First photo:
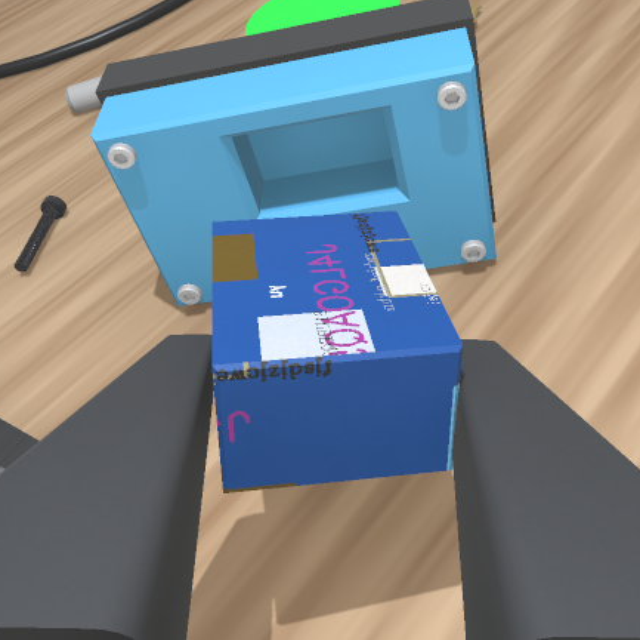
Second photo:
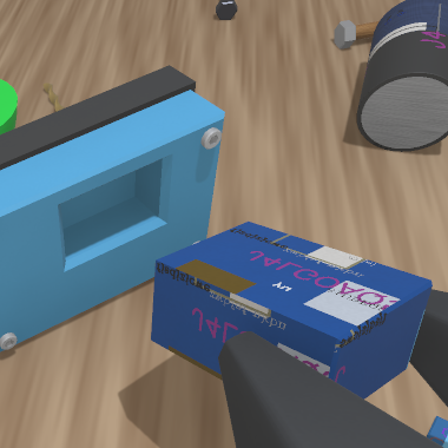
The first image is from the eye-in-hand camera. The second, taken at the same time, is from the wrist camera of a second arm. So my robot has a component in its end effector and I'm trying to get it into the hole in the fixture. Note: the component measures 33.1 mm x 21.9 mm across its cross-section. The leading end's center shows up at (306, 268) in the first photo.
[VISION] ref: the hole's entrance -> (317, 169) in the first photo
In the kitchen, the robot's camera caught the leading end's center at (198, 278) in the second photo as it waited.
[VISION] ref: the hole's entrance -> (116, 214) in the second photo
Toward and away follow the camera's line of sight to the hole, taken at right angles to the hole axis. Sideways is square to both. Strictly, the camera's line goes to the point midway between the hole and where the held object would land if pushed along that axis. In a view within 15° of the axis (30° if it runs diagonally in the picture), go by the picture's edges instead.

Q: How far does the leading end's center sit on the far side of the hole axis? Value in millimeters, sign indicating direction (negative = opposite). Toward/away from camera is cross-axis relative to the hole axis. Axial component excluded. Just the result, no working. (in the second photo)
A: -4

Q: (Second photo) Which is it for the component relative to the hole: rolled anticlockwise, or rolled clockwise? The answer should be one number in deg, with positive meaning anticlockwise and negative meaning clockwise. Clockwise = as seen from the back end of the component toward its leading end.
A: -13

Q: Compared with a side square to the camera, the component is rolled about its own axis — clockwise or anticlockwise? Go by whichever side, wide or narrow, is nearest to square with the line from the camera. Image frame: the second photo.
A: Anticlockwise

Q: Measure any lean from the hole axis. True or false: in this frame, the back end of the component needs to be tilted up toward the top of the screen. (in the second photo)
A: False

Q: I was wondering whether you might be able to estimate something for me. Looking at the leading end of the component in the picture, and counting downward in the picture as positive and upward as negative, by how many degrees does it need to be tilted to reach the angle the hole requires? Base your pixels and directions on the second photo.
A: -17°

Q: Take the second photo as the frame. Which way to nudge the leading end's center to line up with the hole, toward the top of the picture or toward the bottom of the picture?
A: Down

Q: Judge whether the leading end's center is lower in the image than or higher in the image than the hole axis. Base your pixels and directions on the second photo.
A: Higher
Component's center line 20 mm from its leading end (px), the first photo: (319, 326)
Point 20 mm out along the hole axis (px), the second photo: (157, 254)
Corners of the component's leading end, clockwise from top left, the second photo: (155, 260), (244, 223), (234, 294), (150, 335)
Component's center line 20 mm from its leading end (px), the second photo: (268, 309)
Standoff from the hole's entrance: 37 mm
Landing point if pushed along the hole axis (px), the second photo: (116, 202)
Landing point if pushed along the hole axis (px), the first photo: (312, 152)

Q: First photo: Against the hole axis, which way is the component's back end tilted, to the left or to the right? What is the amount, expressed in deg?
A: Right, 7 degrees

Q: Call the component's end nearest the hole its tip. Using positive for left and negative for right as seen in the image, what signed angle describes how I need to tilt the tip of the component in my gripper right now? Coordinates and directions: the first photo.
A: -7°
